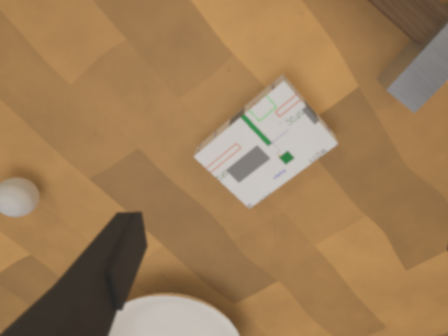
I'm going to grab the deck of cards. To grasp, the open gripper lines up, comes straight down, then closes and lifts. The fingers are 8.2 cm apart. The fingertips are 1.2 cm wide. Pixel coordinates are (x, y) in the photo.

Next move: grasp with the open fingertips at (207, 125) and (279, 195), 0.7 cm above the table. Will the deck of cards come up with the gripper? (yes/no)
yes
